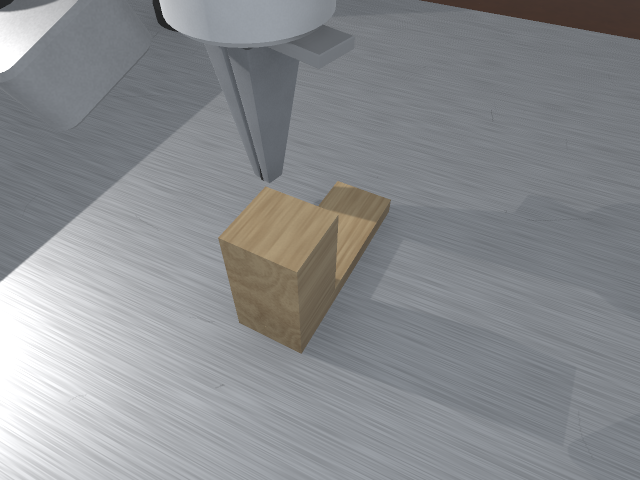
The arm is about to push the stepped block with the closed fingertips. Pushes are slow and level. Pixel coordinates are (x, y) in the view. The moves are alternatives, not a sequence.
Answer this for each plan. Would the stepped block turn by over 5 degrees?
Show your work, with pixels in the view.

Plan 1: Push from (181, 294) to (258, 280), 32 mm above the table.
Center of mass: (299, 262)
Looking along the push, its line passes 11 mm right of the center of mass.
Pushing on the right turns it counterclockwise.
Answer: Yes

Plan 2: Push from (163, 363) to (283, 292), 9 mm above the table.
Center of mass: (299, 262)
The line of the push goes through the center of mass.
That leaves almost no lever to turn it.
Answer: No
